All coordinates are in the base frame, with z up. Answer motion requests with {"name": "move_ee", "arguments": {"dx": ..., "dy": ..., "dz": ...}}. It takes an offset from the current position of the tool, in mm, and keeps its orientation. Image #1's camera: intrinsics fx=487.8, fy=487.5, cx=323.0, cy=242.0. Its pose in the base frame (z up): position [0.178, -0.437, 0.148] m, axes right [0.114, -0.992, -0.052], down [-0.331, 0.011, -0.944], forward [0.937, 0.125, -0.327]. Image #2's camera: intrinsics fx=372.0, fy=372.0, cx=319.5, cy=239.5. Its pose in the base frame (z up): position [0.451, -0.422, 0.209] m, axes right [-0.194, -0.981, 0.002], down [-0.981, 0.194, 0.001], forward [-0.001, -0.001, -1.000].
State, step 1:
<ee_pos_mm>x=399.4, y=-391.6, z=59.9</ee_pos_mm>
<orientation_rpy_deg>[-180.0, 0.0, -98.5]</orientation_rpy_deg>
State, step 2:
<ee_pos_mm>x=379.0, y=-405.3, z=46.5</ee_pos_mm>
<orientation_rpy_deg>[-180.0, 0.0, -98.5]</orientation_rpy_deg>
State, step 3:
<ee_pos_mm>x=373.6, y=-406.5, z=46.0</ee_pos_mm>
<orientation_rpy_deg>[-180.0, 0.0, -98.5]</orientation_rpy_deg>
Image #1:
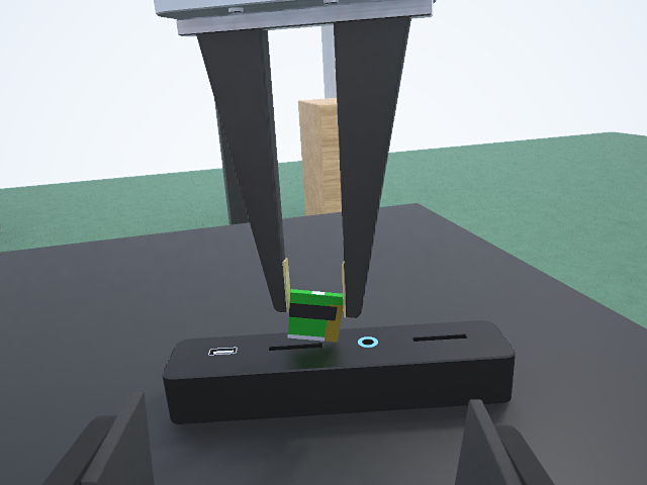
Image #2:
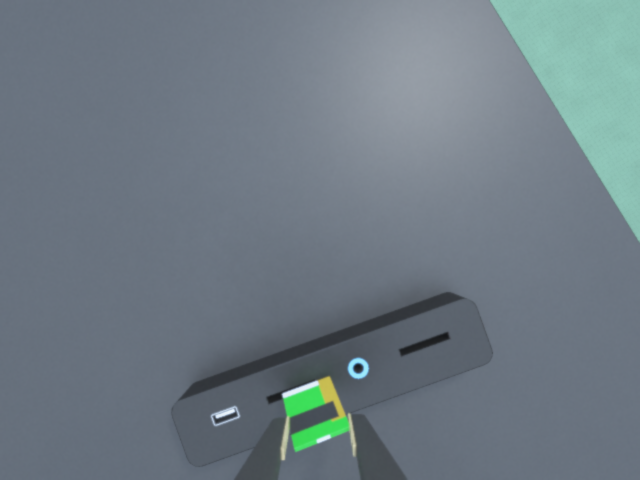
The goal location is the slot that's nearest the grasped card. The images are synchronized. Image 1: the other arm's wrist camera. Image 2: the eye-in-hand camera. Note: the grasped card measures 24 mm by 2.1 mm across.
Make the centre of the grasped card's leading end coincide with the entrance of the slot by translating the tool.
{"name": "move_ee", "arguments": {"dx": -2.6, "dy": 8.1, "dz": -3.0}}
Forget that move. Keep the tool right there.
{"name": "move_ee", "arguments": {"dx": 0.0, "dy": 0.0, "dz": 0.0}}
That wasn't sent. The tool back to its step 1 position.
{"name": "move_ee", "arguments": {"dx": 25.8, "dy": 14.9, "dz": 13.9}}
